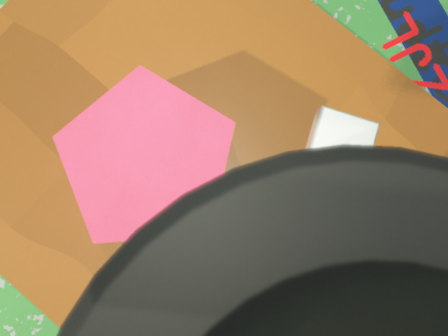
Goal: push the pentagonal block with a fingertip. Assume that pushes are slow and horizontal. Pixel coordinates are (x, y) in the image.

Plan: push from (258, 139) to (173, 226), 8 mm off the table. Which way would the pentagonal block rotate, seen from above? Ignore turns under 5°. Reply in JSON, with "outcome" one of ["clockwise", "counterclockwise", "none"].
{"outcome": "clockwise"}
